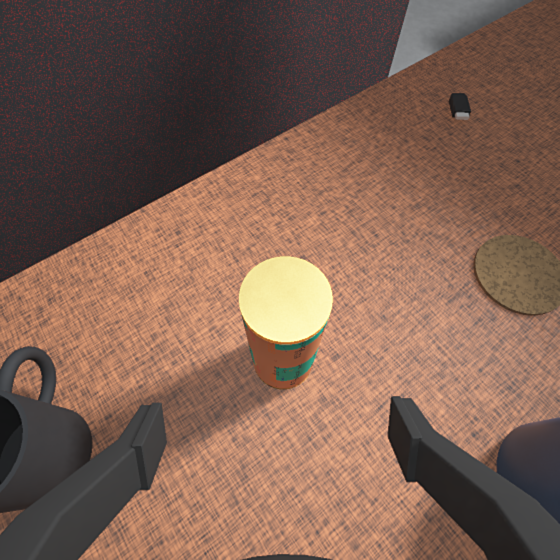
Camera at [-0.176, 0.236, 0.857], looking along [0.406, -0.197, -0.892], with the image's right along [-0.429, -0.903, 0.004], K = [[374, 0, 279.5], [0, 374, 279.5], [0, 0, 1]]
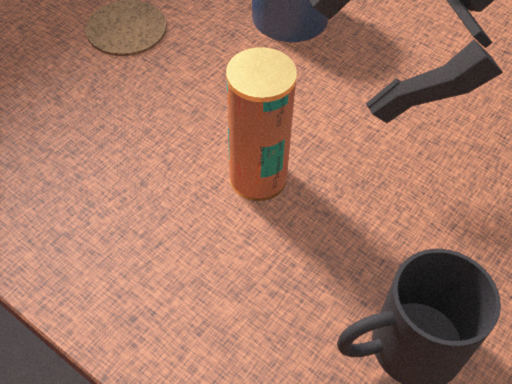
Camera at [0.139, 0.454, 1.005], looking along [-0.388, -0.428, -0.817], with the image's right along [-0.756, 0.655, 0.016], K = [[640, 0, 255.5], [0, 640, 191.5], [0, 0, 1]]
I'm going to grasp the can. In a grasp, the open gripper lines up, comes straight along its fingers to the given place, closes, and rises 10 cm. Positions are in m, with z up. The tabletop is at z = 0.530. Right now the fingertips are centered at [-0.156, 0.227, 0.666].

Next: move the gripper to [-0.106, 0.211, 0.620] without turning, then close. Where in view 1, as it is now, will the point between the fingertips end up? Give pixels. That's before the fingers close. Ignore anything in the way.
[267, 342]

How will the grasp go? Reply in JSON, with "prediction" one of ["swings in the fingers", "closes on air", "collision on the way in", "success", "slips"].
{"prediction": "success"}

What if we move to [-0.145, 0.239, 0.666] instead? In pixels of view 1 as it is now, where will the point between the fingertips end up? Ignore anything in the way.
[245, 408]

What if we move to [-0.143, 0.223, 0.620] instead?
[274, 405]

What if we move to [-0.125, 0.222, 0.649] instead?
[261, 365]

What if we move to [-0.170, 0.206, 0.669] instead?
[330, 425]
